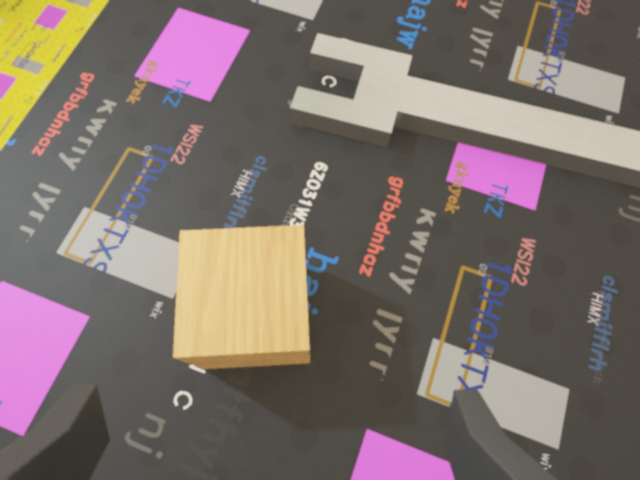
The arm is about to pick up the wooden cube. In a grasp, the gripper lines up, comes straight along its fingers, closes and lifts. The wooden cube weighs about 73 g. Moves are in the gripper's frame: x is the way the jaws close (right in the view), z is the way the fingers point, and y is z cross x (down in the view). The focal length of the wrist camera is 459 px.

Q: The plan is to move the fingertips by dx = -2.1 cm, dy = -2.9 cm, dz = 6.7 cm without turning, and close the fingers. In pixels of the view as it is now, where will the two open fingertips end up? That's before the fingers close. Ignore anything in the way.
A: [110, 222] and [361, 227]

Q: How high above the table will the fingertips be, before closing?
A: 5.8 cm

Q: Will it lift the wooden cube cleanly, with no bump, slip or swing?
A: No

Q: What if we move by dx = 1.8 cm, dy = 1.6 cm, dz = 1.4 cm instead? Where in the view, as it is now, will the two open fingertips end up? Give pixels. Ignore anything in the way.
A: [188, 420] and [487, 424]

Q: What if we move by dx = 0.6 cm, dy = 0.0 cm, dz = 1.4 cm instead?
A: [141, 380] and [455, 384]
